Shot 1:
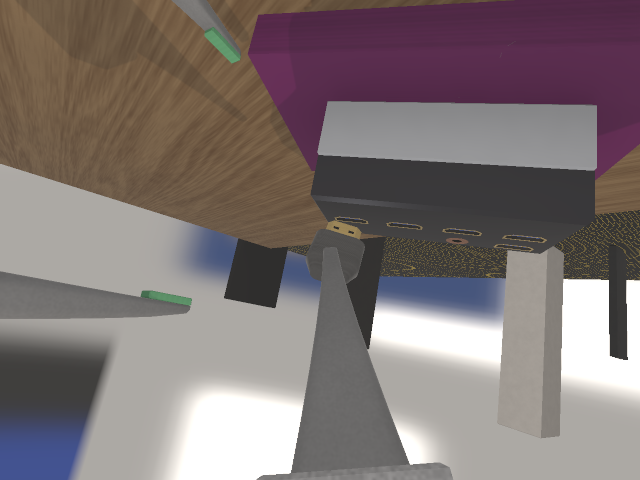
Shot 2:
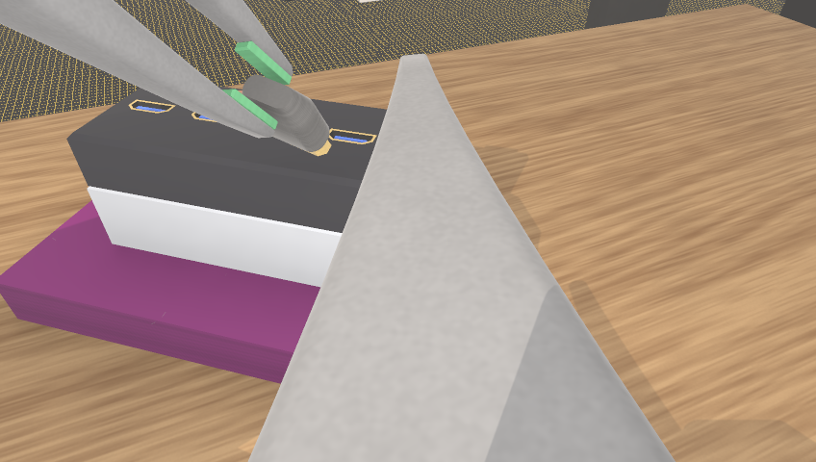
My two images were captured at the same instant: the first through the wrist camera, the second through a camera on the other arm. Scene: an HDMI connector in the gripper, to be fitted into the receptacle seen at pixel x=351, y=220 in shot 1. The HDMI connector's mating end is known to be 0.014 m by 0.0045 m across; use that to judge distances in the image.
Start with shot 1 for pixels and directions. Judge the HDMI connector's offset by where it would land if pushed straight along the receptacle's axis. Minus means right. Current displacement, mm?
2 mm
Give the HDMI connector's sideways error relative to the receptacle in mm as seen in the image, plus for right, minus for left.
-2 mm
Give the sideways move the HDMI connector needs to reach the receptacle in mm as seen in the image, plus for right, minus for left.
+2 mm
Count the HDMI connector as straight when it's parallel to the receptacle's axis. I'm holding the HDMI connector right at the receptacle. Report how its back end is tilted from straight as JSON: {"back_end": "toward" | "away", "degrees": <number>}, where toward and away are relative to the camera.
{"back_end": "toward", "degrees": 34}
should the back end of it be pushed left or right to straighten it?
right
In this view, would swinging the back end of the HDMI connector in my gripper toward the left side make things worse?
Yes
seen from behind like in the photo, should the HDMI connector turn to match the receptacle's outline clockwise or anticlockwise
anticlockwise
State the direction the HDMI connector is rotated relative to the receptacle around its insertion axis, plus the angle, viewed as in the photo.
clockwise, 14°
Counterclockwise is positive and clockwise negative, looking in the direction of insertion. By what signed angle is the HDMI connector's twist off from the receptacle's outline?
-14°
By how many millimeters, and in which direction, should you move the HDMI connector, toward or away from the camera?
26 mm away from the camera
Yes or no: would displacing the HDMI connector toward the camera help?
No
